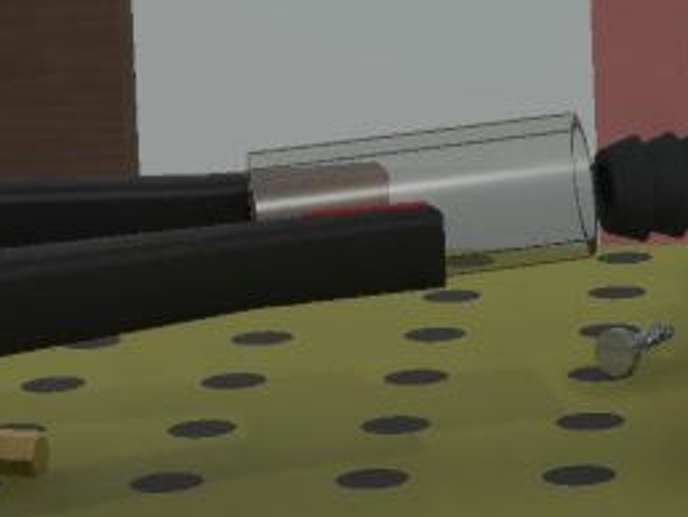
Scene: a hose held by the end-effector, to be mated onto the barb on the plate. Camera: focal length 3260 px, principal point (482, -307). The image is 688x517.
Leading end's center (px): (583, 184)
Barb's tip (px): (603, 191)
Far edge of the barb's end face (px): (592, 192)
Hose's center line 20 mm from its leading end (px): (441, 202)
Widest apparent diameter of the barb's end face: 85 px
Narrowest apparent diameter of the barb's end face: 23 px
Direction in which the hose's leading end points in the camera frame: [0.99, -0.11, 0.13]
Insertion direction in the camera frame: [0.97, -0.05, 0.26]
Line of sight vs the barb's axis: 73.7°
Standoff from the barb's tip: 5 mm
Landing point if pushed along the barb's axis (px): (616, 181)
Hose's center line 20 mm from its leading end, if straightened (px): (444, 197)
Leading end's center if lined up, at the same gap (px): (571, 194)
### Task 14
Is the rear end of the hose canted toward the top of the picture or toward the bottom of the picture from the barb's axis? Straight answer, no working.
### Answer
Down
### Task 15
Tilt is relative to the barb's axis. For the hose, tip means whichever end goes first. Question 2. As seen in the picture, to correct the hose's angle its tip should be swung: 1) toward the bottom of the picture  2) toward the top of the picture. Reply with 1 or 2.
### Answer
1
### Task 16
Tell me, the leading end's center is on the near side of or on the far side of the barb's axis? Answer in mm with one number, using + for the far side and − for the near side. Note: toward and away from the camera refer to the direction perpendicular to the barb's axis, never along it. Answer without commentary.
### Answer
-7
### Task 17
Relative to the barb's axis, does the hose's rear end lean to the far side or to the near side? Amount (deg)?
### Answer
Far side, 8.0°
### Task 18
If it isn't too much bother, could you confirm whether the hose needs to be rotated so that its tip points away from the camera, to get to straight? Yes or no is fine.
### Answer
Yes
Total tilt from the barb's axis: 8.3°
